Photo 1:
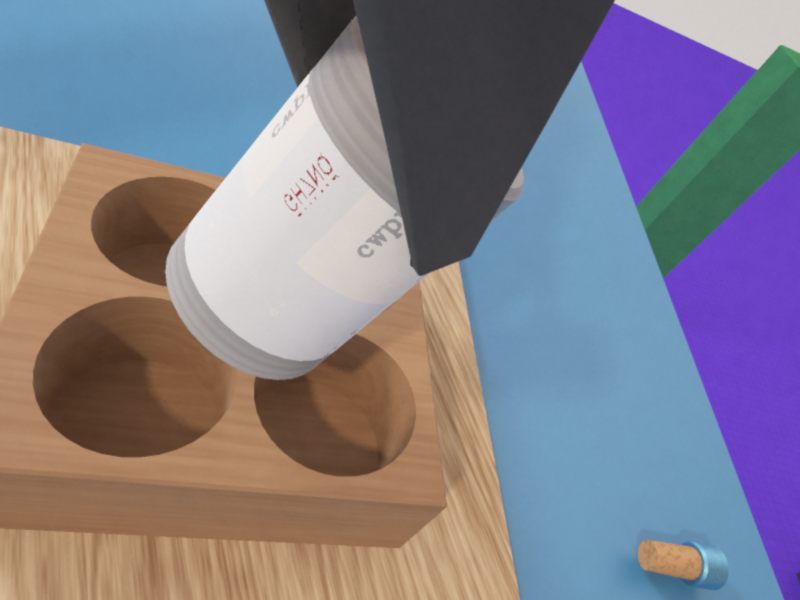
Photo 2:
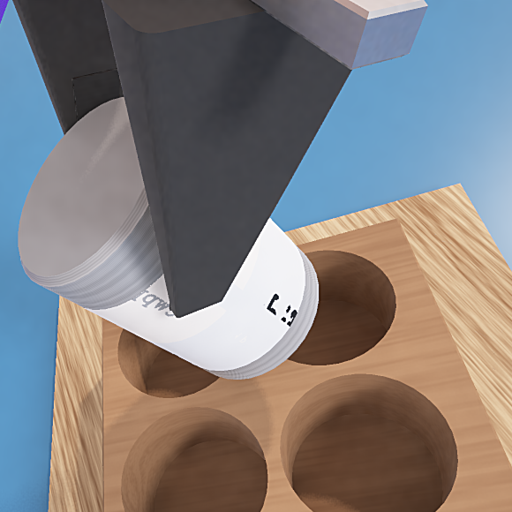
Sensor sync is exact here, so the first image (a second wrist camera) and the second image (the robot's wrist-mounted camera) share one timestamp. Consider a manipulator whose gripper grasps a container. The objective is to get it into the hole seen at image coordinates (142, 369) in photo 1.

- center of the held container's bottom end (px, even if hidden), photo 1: (250, 302)
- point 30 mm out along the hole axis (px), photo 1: (148, 312)
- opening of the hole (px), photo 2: (320, 304)
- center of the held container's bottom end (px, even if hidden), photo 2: (250, 309)
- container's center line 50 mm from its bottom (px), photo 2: (168, 249)
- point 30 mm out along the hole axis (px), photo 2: (315, 260)
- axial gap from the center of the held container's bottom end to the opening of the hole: 26.8 mm
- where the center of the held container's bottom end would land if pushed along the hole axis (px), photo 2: (261, 344)
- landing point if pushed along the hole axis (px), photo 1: (236, 349)
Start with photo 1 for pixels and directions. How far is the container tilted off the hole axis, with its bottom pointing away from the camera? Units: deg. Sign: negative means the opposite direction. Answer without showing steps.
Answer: -4
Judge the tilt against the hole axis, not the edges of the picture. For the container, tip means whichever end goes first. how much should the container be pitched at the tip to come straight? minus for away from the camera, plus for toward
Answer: -4°
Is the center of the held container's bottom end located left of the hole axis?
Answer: no
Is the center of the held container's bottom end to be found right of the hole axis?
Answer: yes
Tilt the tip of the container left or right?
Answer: Right
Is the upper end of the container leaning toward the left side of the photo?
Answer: No
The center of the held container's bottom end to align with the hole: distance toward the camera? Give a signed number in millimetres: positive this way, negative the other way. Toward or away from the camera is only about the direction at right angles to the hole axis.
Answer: 13.3
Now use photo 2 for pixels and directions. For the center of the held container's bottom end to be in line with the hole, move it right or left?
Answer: right
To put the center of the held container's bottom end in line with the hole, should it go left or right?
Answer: right
